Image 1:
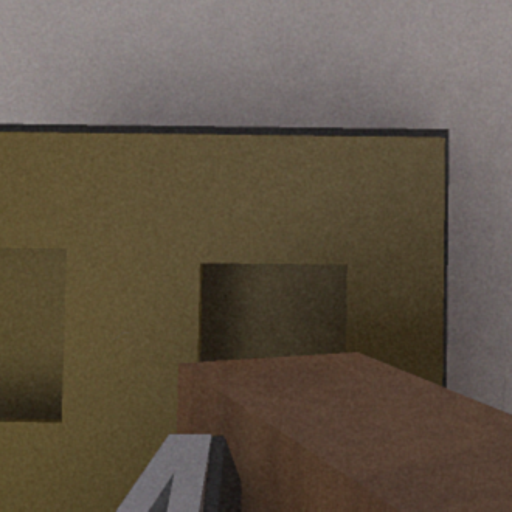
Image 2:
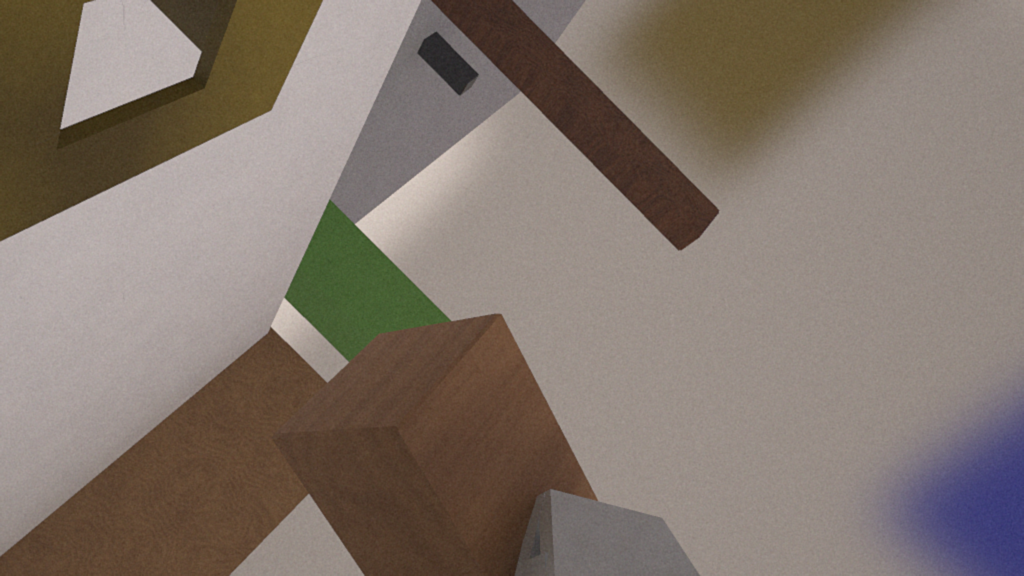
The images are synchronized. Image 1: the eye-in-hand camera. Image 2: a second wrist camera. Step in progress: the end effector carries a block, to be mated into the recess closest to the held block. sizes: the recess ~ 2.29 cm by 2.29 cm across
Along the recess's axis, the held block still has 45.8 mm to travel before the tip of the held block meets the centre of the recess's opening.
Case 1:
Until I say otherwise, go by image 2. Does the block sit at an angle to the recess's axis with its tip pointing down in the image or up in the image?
up
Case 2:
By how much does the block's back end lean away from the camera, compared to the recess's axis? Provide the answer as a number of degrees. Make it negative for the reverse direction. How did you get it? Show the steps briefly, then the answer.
If it were straight, the block would be seen about 89° from end-on
It's seen about 110° from end-on
Its back end leans 110 - 89 = 21° away from the camera, so its tip points towards the camera
So: 21
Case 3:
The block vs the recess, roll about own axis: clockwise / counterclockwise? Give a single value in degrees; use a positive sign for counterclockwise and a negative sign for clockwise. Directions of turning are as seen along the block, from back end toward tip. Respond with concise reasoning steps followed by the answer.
Across its tip, its midline runs from (328, 432) to (435, 322)
Matched to the recess, that would run from (328, 432) to (435, 322)
So it's rolled about 0°
So: 0
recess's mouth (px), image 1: (272, 338)
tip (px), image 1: (267, 452)
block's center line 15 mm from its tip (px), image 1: (312, 485)
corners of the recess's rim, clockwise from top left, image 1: (199, 262), (347, 264), (345, 415), (196, 412)
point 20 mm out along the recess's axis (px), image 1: (254, 363)
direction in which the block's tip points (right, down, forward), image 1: [-0.41, 0.07, 0.91]
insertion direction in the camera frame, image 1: [0.02, 0.06, 1.00]
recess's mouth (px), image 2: (155, 53)
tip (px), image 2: (386, 372)
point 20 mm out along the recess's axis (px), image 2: (276, 174)
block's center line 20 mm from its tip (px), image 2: (461, 499)
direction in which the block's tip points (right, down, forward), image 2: [-0.43, -0.84, -0.33]
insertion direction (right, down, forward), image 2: [-0.71, -0.71, -0.02]
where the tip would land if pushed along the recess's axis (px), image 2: (109, 97)
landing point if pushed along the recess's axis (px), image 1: (305, 374)
